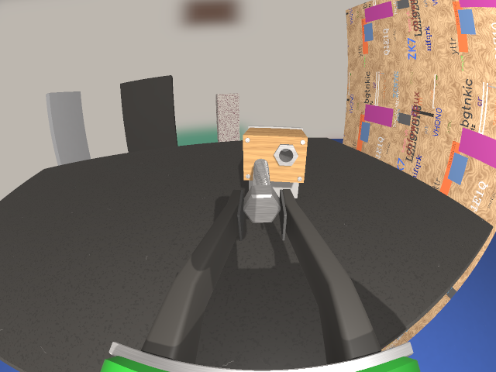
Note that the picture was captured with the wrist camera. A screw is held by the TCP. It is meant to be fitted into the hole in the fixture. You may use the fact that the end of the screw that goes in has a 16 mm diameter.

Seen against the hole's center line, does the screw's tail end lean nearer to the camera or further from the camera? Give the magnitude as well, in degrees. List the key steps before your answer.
If it were straight, the screw would be seen about 20° from end-on
It's seen about 23° from end-on
Its tail end leans 23 - 20 = 3° further from the camera, so its tip points nearer to the camera
So: 3 deg further
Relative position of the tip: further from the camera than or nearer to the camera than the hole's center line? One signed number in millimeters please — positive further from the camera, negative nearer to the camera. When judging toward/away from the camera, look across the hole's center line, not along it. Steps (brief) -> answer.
Tip at (261, 165), hole at (286, 155)
Gap along the axis ≈ 18.6 mm
Pushed straight in, it lands at (262, 159)
Its miss has a component of 5.9 px further from the camera
Scale that way ≈ 0.83 px/mm
Offset = 5.9 / 0.83 = 7.1 mm
So: 7.1
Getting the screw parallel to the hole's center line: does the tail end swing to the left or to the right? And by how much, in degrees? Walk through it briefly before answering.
Tip at (261, 165)
50 mm back along its center line: (261, 188)
If it were straight, that would be at (256, 184)
The difference has a component of 5.2 px to the right
At about 1.17 px/mm, that's 5.2 / 1.17 = 4.4 mm
Its tail end leans asin(4.4 / 50) = 5° that way, so its tip points to the left
So: 5 deg left
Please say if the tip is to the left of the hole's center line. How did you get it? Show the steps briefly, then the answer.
Tip at (261, 165), hole at (286, 155)
Gap along the axis ≈ 18.6 mm
Pushed straight in, it lands at (262, 159)
Its miss has a component of 23.5 px to the left
Scale that way ≈ 0.87 px/mm
Offset = 23.5 / 0.87 = 27.0 mm
So: yes
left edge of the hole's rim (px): (279, 155)
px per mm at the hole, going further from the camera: 0.8
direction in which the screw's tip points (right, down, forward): [0.05, -0.48, 0.87]
